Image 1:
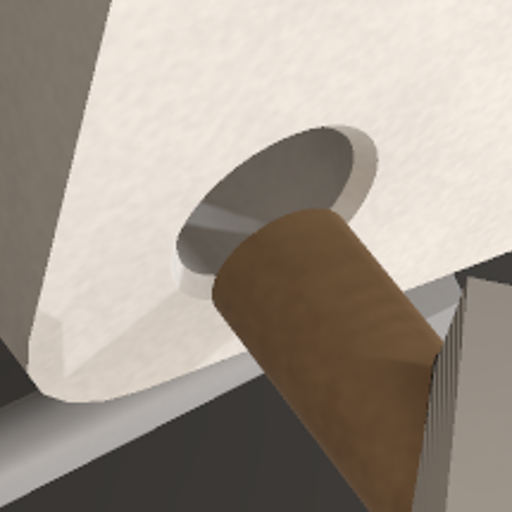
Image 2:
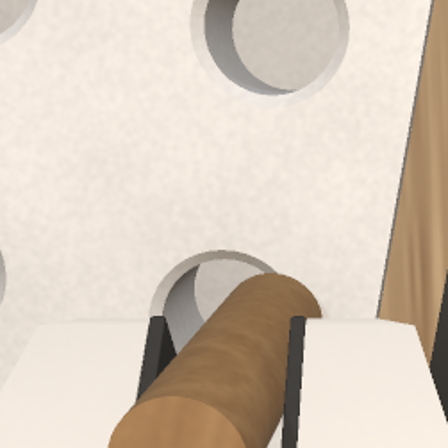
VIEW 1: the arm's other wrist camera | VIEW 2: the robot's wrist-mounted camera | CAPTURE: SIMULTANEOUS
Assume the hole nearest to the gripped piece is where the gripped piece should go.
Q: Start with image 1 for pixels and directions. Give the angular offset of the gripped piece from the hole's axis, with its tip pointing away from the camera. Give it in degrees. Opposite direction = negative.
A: 4

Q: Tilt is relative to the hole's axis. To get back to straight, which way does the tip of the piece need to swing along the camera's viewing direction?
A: Toward the camera

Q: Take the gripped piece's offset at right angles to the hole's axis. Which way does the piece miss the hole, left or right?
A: left

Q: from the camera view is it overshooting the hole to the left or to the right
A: to the left

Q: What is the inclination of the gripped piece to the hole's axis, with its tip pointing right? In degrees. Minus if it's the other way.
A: 1

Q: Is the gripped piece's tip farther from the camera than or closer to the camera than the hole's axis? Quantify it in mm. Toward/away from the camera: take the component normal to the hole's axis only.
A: 4 mm farther
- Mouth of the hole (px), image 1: (278,214)
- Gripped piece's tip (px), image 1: (281,264)
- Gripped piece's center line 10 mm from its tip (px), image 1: (376,385)
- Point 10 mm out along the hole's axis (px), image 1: (384,340)
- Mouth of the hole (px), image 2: (224,325)
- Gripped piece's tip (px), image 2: (272,322)
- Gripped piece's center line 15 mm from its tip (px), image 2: (235,377)
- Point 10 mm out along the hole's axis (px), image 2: (201,354)
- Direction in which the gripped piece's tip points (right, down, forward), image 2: [0.06, -0.23, 0.97]
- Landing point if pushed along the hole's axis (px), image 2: (273,320)
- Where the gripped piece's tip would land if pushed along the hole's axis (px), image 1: (276,258)

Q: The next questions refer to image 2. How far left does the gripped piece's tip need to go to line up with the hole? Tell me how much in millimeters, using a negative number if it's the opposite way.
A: 4
